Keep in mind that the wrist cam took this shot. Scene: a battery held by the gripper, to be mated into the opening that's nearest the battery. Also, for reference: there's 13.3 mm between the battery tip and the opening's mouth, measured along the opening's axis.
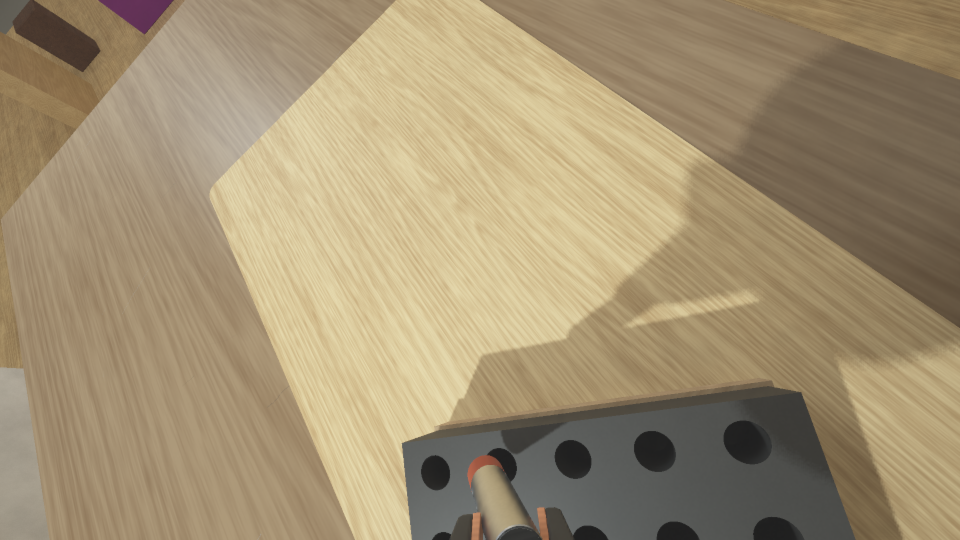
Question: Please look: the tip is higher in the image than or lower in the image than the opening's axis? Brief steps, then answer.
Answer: Tip at (485,473), opening at (500,466)
Gap along the axis ≈ 13.3 mm
Pushed straight in, it lands at (498,463)
Its miss has a component of 2.7 px toward the top of the picture
Scale that way ≈ 3.35 px/mm
Offset = 2.7 / 3.35 = 0.8 mm
=> Higher

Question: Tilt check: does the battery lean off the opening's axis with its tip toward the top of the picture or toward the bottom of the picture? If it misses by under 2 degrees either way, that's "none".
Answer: Up

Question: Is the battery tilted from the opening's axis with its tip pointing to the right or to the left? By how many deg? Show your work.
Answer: Tip at (485,473)
30 mm back along its center line: (505,520)
If it were straight, that would be at (441,506)
The difference has a component of 58.4 px to the right
At about 4.19 px/mm, that's 58.4 / 4.19 = 13.9 mm
Its rear end leans asin(13.9 / 30) = 28° that way, so its tip points to the left
=> 28 degrees left
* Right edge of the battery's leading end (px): (502,472)
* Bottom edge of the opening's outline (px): (500,484)
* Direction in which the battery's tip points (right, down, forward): [-0.11, 0.14, 0.98]
